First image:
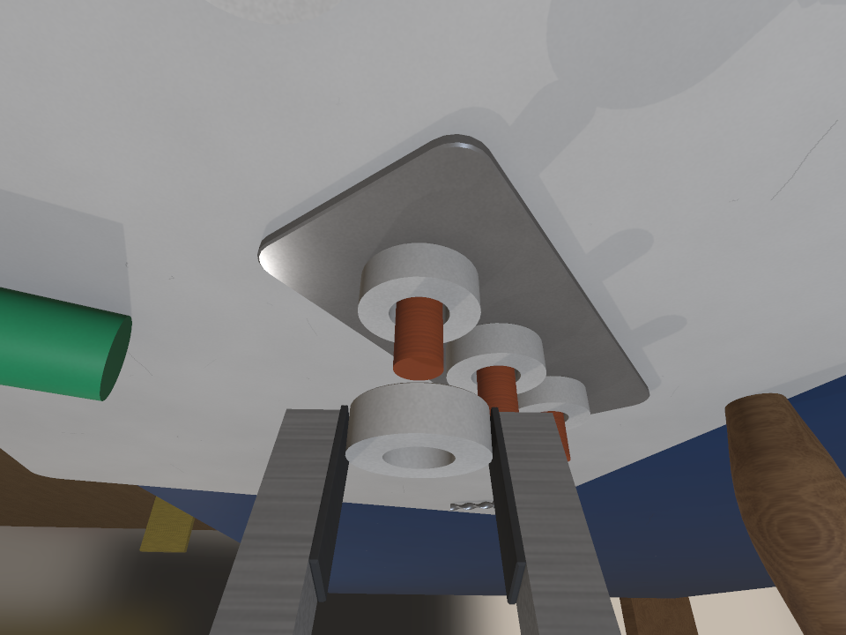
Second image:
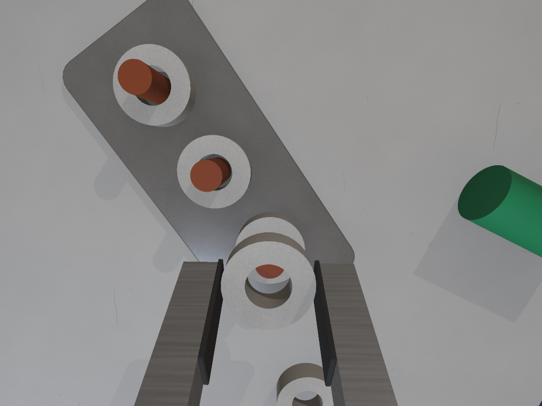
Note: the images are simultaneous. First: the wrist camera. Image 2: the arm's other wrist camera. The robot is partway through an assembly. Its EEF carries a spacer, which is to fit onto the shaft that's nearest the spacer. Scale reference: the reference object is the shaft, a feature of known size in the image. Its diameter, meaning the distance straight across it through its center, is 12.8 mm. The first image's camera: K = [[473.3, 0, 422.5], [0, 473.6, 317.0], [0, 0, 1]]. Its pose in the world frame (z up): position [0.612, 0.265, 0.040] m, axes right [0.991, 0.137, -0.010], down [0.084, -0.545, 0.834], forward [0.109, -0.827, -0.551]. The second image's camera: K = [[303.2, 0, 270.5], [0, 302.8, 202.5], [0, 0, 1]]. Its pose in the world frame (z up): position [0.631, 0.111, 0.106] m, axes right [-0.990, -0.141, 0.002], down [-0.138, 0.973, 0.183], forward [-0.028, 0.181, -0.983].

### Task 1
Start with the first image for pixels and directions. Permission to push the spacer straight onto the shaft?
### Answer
Yes. It's lined up and straight, so push it straight on.
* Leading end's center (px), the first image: [419, 411]
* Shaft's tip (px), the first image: [418, 369]
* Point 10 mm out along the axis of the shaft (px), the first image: [417, 407]
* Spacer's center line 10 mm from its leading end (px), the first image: [419, 453]
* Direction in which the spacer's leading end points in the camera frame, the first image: [0.01, -0.83, 0.55]
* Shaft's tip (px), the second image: [270, 264]
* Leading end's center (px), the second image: [268, 273]
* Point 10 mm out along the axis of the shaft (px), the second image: [269, 274]
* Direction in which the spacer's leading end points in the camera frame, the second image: [0.00, -0.18, 0.98]
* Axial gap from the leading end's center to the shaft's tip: 10.9 mm
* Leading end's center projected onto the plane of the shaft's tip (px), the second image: [268, 262]
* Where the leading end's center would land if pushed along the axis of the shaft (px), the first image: [420, 370]
